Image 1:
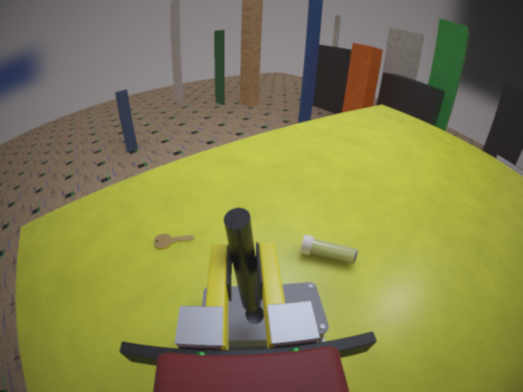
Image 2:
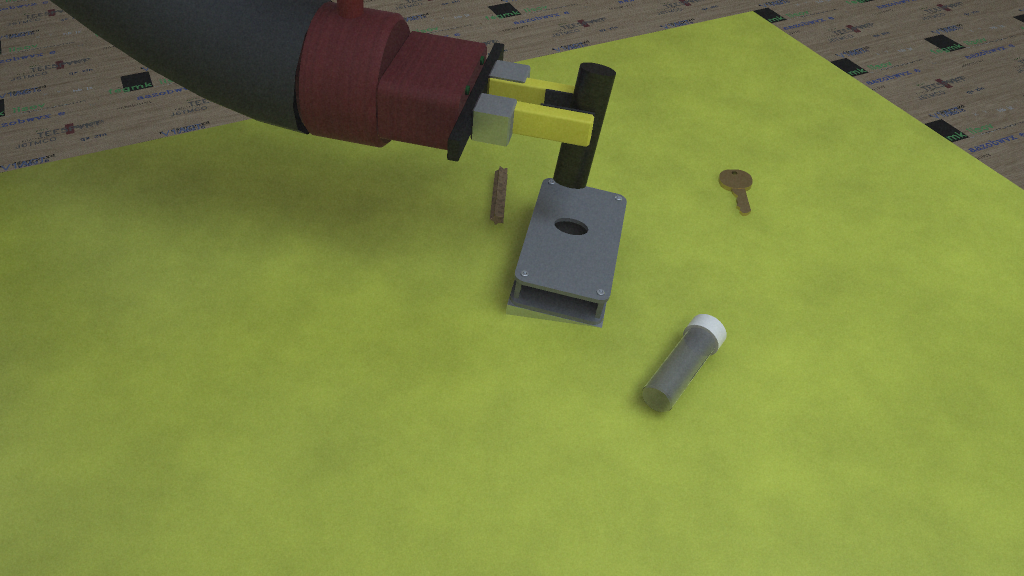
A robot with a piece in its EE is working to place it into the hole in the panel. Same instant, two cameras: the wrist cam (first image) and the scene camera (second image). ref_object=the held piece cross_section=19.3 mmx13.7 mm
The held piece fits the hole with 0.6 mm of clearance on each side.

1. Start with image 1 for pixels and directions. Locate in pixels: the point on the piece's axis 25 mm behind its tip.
x=246, y=276

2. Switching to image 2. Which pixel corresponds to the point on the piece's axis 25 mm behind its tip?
x=579, y=142

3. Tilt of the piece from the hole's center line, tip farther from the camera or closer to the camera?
closer

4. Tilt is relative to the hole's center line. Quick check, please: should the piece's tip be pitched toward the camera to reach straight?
No

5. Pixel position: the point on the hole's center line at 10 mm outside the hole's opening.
x=574, y=213

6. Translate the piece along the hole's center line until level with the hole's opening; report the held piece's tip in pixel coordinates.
x=560, y=220

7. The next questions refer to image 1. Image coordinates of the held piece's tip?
x=251, y=300

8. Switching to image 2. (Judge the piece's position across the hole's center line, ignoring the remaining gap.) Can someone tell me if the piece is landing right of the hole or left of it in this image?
It's landing left of it.

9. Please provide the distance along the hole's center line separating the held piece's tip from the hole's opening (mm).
28.7

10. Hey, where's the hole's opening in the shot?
x=571, y=226

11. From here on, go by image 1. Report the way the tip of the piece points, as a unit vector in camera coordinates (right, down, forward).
[0.07, 0.88, 0.47]

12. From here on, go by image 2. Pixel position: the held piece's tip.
x=569, y=181

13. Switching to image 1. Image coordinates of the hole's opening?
x=254, y=313

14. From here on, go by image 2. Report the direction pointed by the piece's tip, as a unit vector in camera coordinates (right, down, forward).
[-0.18, 0.77, 0.61]

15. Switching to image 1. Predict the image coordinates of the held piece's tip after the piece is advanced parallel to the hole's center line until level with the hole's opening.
x=251, y=321

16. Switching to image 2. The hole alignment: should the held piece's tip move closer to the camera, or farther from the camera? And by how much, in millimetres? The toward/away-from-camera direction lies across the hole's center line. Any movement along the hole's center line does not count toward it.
2.9 mm closer

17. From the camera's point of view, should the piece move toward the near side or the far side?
Toward the near side.

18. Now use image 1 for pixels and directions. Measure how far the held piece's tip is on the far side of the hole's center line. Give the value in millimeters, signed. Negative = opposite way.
-7.1

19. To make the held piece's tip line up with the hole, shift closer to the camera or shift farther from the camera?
farther
